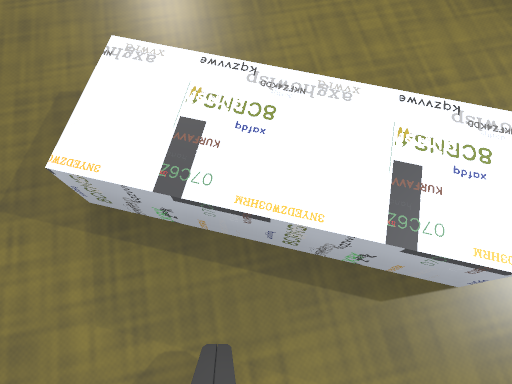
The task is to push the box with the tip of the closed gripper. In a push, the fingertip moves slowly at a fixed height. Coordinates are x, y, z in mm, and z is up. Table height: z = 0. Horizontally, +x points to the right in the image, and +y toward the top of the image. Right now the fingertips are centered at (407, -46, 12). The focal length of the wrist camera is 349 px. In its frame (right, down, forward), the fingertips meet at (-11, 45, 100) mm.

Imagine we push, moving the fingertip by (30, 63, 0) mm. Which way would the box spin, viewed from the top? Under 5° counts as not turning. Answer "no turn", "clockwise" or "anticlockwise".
anticlockwise

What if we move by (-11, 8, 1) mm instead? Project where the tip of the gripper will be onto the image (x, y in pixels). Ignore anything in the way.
(179, 319)

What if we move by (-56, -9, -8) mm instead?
(29, 379)
